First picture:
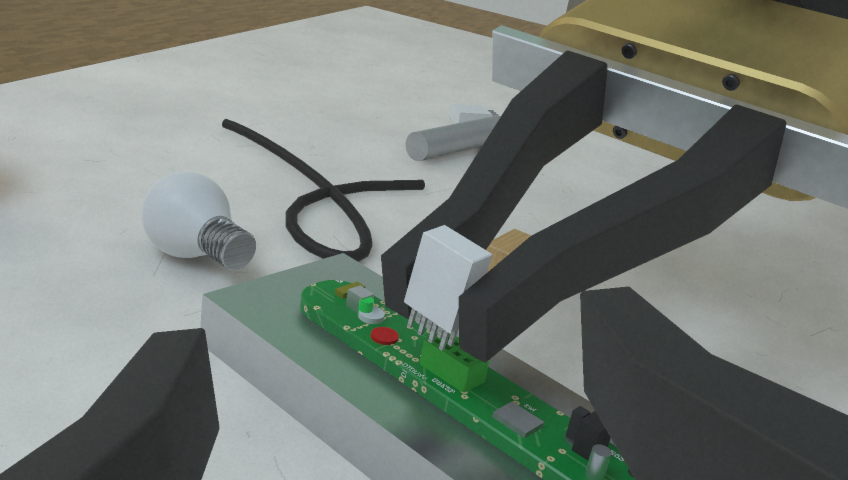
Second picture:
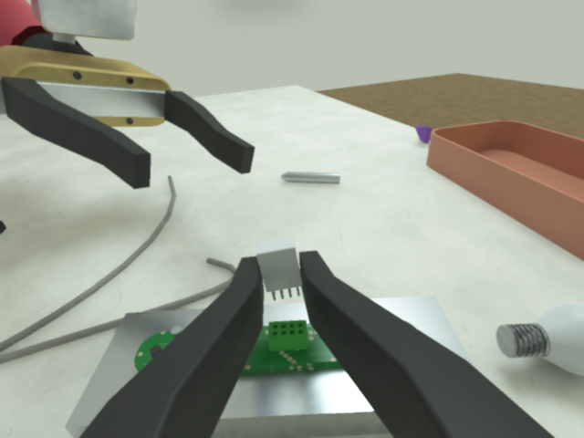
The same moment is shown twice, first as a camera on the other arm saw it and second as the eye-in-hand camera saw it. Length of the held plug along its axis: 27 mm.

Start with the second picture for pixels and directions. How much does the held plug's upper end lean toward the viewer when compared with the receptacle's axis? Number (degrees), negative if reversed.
0
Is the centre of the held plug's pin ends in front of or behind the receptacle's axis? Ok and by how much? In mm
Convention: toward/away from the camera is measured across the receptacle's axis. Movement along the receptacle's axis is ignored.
Behind, 12 mm
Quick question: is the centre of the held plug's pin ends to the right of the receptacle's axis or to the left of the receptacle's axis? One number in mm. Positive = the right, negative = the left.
1
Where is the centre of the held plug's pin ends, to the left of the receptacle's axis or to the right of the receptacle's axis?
Right
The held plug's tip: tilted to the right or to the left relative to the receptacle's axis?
Right
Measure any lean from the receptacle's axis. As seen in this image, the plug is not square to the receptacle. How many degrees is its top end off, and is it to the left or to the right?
6 degrees, to the left
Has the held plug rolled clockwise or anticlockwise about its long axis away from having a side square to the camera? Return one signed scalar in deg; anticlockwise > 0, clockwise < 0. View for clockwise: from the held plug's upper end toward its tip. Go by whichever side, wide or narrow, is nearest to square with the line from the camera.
-5
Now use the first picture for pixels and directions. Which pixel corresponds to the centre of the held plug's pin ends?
[430, 335]
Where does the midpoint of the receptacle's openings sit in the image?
[456, 348]
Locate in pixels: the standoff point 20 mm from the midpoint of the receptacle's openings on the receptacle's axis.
[471, 280]
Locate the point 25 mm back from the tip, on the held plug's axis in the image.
[456, 249]
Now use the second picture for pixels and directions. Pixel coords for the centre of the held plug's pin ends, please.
[286, 294]
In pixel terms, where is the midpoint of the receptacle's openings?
[287, 329]
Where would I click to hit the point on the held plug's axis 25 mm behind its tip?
[276, 248]
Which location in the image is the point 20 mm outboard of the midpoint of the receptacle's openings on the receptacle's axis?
[284, 293]
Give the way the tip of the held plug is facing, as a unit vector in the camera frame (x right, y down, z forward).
[0.16, 0.83, 0.54]
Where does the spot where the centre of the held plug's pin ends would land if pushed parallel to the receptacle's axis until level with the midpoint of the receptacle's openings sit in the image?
[287, 307]
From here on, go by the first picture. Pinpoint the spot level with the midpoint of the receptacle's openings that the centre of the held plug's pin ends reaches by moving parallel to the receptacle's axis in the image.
[424, 361]
